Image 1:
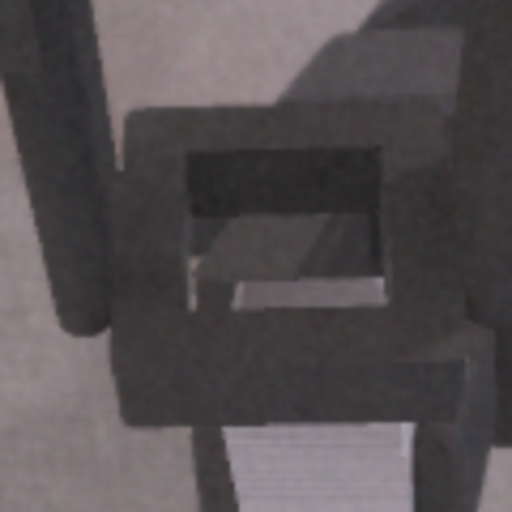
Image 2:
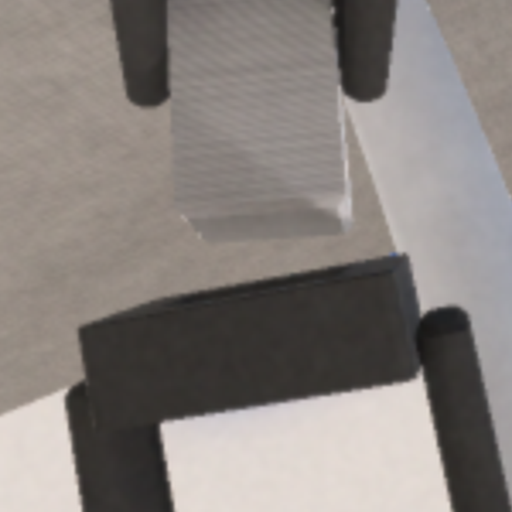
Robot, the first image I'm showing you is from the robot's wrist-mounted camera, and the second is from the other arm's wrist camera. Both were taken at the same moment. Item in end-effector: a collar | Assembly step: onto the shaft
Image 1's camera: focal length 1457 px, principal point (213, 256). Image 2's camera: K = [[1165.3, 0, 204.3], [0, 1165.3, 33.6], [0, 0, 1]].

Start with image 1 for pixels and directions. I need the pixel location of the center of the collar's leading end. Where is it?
(286, 289)
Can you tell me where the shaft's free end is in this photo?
(311, 330)
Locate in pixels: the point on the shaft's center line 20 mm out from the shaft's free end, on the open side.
(292, 192)
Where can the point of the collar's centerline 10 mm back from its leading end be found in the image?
(285, 232)
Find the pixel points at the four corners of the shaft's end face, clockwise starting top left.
(243, 282), (391, 277), (387, 384), (227, 387)
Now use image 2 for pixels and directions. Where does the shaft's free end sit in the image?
(269, 227)
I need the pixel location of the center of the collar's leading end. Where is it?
(257, 286)
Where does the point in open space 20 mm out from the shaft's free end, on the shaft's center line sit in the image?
(280, 397)
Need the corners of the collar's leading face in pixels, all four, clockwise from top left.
(72, 328), (155, 298), (408, 252), (392, 270)
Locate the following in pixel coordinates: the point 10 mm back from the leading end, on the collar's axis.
(273, 370)
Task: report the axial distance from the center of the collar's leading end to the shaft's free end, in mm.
6.9 mm
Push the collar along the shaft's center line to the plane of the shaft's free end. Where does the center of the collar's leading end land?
(253, 229)
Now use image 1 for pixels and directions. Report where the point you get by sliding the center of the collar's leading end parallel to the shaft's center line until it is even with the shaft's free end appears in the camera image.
(293, 335)
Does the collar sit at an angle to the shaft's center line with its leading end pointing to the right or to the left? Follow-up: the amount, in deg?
Left, 4.5°
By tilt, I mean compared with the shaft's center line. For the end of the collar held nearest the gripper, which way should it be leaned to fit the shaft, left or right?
left
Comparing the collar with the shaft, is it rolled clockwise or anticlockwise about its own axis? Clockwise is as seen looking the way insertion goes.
Anticlockwise
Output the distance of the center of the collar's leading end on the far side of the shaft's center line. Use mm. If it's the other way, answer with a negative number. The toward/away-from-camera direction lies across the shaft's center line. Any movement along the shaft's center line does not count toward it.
-0.3
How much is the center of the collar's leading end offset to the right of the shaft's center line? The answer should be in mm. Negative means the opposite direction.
-2.1
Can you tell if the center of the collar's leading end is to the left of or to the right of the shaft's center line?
Left
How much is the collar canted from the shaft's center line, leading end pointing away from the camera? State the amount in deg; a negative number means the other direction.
12.1
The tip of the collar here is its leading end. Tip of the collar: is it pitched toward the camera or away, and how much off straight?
Away, 12.1°
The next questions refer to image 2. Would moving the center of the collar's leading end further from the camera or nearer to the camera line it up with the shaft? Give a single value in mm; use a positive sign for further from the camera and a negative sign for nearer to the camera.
-0.9
